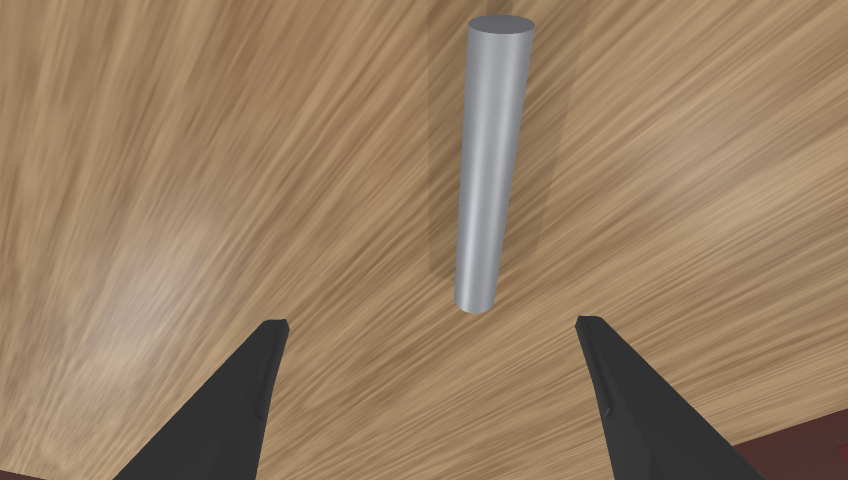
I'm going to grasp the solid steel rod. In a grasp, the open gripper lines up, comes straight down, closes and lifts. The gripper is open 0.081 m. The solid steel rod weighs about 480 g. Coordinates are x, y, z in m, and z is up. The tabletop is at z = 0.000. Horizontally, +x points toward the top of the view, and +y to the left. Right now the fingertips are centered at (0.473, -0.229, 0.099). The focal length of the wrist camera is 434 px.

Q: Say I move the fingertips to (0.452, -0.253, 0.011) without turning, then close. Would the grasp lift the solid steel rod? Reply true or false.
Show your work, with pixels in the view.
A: Open fingertips: (393, 197) and (567, 195)
Their height above the table: 0.011 m
Way in: clear.
The fingers overlap it by 0.012 m from their tips.
Width at the pads: 0.023 m
Once gripped, the pads press on it head-on.
Weight: about 480 g
Center of mass: (484, 194), 0.002 m horizontally from the middle of where it's gripped
The pads can hold that.
Answer: true
